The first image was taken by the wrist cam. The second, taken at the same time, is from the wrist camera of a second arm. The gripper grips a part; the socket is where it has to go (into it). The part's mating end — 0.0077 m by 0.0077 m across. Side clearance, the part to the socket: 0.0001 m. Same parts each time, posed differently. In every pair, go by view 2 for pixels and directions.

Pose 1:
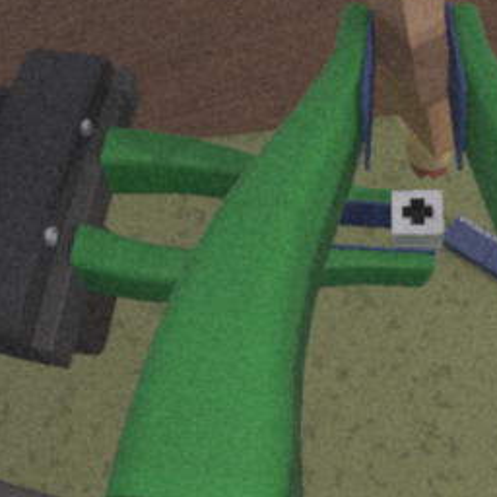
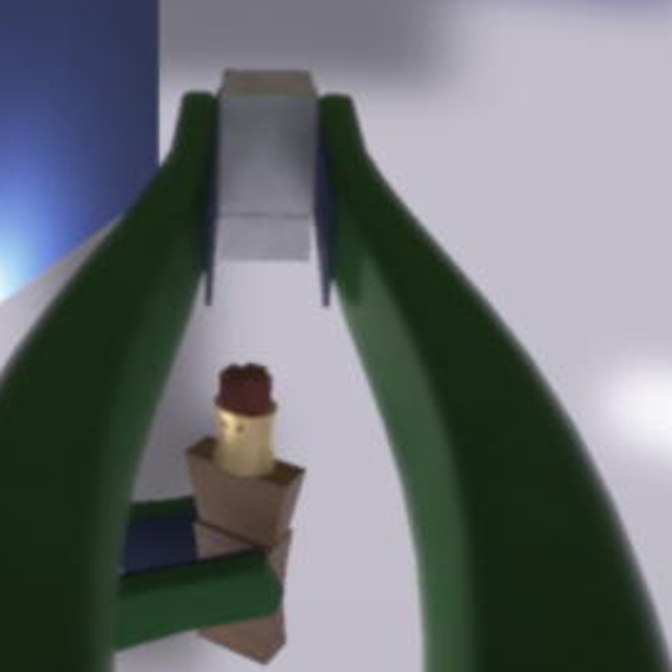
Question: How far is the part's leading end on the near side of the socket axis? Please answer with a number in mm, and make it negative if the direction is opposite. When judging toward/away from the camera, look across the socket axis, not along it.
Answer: -2.1
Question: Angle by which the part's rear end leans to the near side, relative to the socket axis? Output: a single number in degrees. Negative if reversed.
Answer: 7
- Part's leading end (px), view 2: (245, 372)
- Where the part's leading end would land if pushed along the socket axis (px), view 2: (249, 235)
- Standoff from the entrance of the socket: 24.3 mm

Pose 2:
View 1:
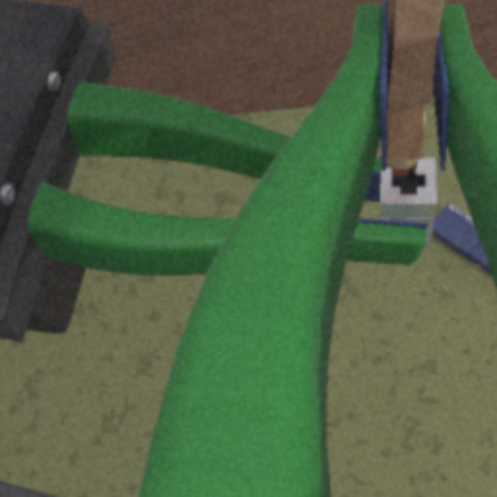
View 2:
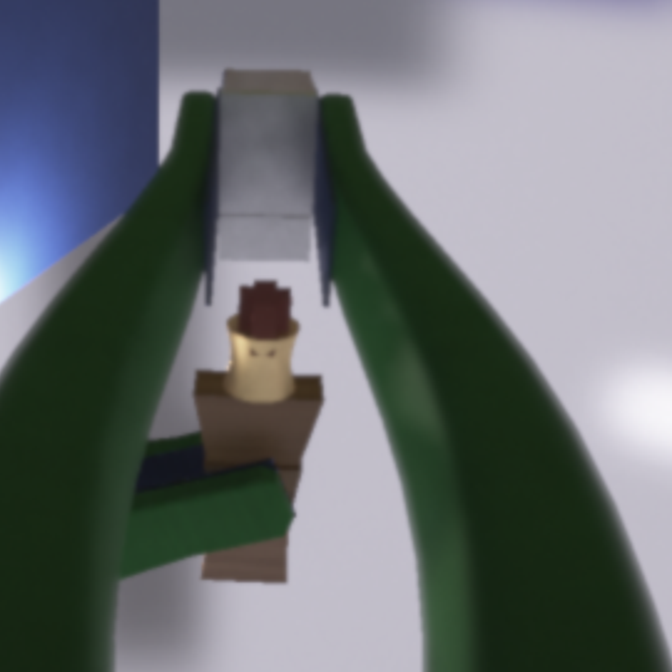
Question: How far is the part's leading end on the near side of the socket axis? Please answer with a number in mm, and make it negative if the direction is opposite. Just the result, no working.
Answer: 2.4
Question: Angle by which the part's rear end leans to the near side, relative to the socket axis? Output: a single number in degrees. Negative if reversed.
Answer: -1
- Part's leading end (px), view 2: (265, 292)
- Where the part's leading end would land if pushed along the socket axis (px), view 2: (266, 249)
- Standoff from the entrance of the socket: 7.0 mm
